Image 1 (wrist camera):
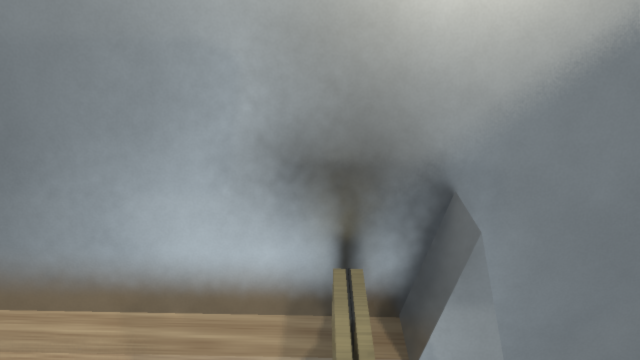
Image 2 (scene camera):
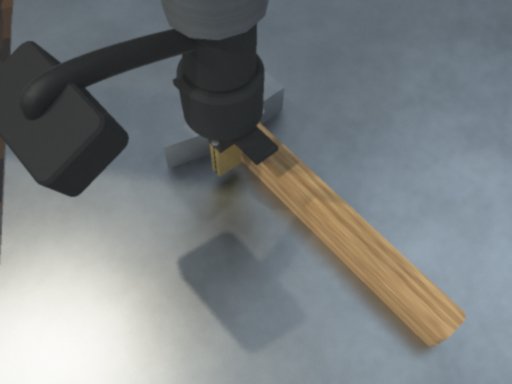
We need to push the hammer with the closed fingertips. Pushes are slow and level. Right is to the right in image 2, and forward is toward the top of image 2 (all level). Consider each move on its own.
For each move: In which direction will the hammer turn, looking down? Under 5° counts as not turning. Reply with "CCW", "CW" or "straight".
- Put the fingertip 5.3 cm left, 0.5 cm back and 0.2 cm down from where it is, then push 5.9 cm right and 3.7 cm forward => straight
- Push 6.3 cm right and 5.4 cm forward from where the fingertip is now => CCW
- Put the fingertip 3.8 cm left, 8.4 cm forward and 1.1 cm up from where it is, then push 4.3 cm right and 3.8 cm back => straight
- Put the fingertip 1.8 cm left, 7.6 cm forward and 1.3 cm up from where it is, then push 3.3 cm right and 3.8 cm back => straight
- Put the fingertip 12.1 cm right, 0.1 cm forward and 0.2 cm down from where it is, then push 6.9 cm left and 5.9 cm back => CW
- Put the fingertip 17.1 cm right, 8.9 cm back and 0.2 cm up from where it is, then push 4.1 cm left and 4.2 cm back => CW
